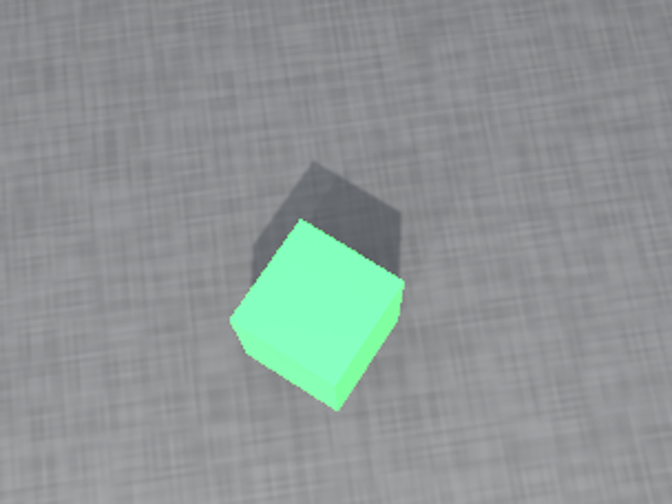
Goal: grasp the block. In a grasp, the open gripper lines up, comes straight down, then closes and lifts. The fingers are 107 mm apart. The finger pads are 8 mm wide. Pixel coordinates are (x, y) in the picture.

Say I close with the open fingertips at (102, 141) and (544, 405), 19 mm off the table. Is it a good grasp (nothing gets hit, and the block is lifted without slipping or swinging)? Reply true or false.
true
